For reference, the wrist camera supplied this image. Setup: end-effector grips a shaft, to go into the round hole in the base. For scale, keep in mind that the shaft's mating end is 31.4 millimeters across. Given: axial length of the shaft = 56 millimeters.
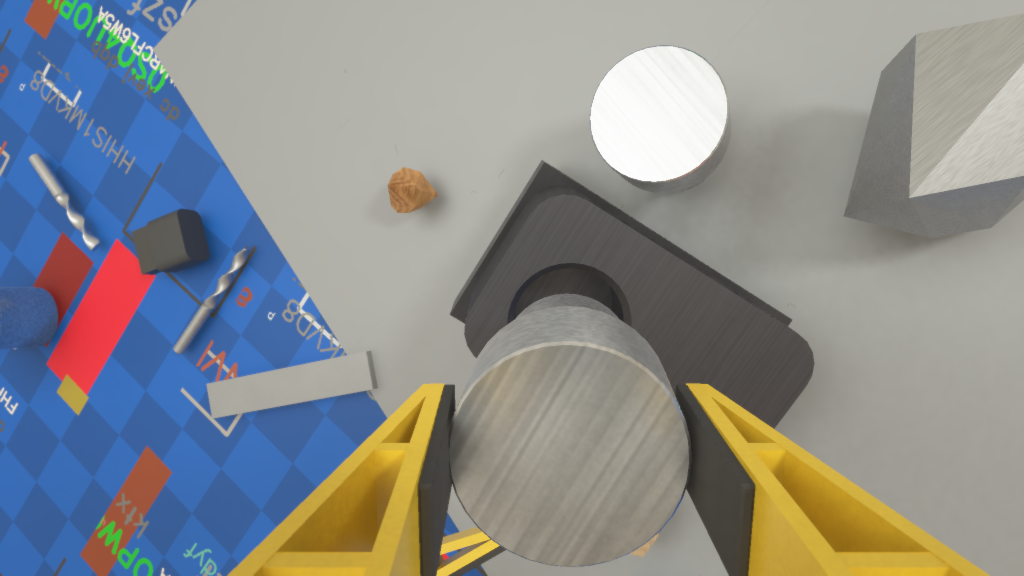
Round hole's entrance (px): (569, 324)
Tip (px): (567, 355)
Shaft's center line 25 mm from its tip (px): (567, 392)
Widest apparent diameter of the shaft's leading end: 128 px
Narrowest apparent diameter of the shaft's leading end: 121 px
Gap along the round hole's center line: 38 mm
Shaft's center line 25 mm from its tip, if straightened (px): (576, 392)
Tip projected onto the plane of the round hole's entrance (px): (557, 316)
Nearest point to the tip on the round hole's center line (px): (581, 364)

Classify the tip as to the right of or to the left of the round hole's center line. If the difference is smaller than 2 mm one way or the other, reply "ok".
Left

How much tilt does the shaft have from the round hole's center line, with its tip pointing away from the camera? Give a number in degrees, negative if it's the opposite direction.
+1.3

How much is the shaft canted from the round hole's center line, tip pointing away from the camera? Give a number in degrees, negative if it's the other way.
+1.3

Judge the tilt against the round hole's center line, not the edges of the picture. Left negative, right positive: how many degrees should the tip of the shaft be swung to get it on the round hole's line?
-4.1°

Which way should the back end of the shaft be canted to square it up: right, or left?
It should be canted right.

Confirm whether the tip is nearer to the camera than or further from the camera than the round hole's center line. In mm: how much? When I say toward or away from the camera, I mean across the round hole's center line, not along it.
3 mm nearer

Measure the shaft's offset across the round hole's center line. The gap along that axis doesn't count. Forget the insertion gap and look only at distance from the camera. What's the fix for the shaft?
Move it away from the camera.
